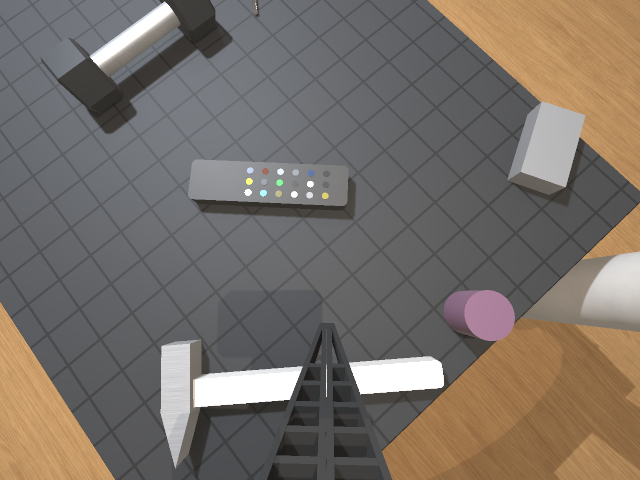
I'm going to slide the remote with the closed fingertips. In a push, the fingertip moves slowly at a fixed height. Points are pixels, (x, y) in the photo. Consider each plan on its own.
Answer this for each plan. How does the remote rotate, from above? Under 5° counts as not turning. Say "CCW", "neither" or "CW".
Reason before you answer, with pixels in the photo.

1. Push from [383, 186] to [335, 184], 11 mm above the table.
Center of mass: [269, 185]
Looking along the push, its line passes 3 mm right of the center of mass.
That leaves almost no lever to turn it.
Answer: neither

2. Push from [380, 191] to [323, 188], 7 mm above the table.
Center of mass: [269, 185]
Looking along the push, its line passes 1 mm left of the center of mass.
That leaves almost no lever to turn it.
Answer: neither

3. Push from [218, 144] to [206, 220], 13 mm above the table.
Center of mass: [269, 185]
Looking along the push, its line passes 60 mm right of the center of mass.
Pushing on the right turns it counterclockwise.
Answer: CCW

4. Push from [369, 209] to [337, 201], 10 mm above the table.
Center of mass: [269, 185]
Looking along the push, its line passes 1 mm right of the center of mass.
That leaves almost no lever to turn it.
Answer: neither

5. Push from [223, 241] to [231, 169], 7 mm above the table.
Center of mass: [269, 185]
Looking along the push, its line passes 44 mm left of the center of mass.
Pushing on the left turns it clockwise.
Answer: CW

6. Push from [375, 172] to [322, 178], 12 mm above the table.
Center of mass: [269, 185]
Looking along the push, its line passes 1 mm left of the center of mass.
That leaves almost no lever to turn it.
Answer: neither

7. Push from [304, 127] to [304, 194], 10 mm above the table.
Center of mass: [269, 185]
Looking along the push, its line passes 37 mm left of the center of mass.
Pushing on the left turns it clockwise.
Answer: CW

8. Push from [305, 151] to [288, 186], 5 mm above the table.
Center of mass: [269, 185]
Looking along the push, its line passes 18 mm left of the center of mass.
Pushing on the left turns it clockwise.
Answer: CW
